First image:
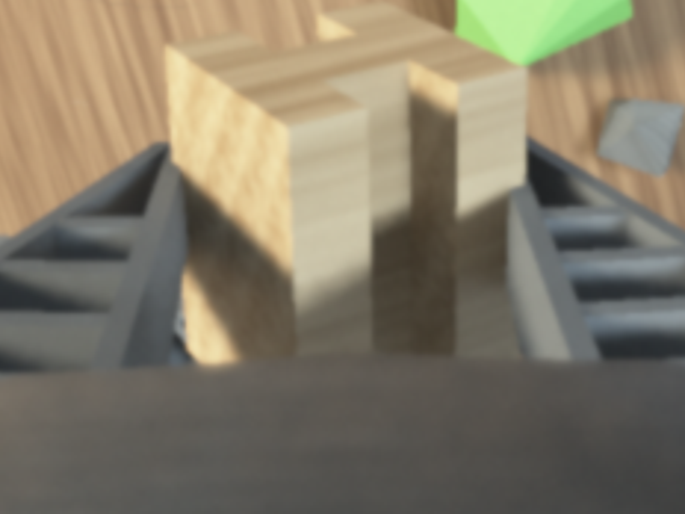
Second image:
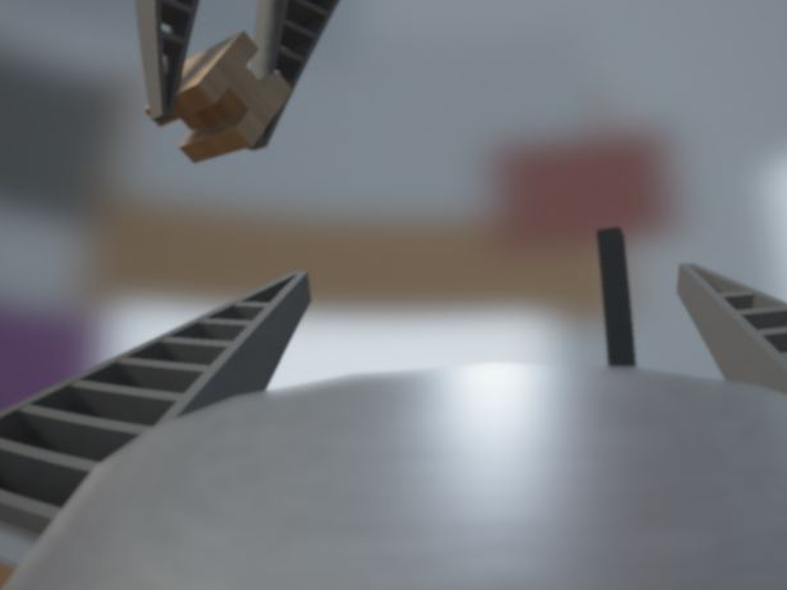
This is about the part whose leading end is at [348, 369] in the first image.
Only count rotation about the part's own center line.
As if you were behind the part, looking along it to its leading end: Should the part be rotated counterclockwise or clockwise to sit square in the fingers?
Clockwise

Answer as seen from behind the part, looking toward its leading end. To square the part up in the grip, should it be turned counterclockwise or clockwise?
Clockwise

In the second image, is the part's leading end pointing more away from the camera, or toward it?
Toward
